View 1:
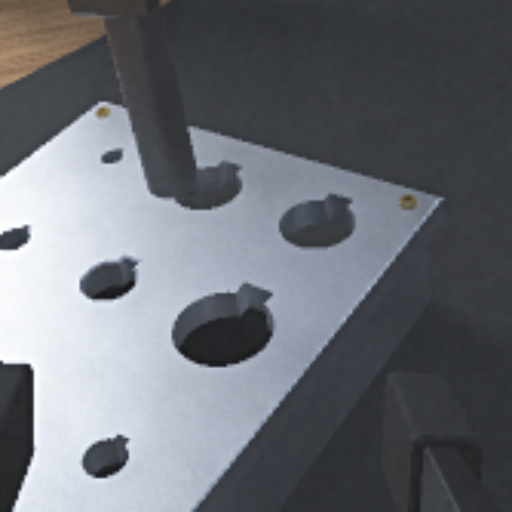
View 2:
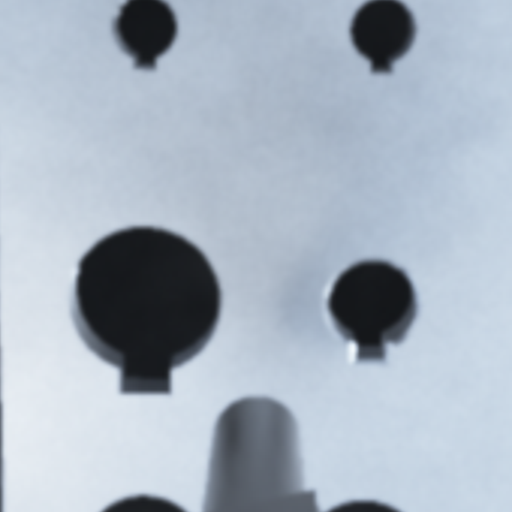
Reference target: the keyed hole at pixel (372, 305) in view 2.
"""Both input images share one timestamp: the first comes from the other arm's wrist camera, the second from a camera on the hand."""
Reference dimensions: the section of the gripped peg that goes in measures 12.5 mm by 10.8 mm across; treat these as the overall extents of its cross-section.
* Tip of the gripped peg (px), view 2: [256, 438]
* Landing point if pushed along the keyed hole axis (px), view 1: [192, 273]
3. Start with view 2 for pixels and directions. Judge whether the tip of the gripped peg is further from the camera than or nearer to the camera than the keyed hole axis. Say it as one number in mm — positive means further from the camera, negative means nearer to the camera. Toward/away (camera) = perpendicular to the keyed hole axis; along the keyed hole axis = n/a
8
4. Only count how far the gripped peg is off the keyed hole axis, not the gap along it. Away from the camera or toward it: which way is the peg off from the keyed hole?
away
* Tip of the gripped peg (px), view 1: [173, 181]
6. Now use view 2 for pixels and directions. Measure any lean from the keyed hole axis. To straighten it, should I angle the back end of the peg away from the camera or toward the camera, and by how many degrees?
Away from the camera, 2.9 degrees
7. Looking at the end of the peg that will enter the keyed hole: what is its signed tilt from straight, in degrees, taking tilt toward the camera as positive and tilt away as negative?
-2.9°
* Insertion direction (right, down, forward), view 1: [0.16, 0.81, 0.56]
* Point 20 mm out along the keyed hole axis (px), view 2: [385, 348]
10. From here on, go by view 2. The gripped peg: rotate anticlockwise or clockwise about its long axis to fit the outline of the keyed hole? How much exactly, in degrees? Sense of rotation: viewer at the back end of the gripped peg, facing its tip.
Clockwise, 15.4°
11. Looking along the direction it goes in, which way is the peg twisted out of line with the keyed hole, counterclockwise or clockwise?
It's twisted 15.4° counterclockwise out of line.
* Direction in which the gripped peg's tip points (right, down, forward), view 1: [0.19, 0.79, 0.59]
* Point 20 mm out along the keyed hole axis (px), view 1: [90, 208]
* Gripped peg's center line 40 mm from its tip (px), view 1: [130, 8]
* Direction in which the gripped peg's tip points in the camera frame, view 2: [0.04, -0.19, 0.98]
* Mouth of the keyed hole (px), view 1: [109, 280]
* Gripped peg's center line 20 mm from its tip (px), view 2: [255, 496]
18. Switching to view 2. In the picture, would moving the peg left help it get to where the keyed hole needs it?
No
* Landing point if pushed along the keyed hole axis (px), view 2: [257, 374]
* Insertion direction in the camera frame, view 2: [0.04, -0.23, 0.97]
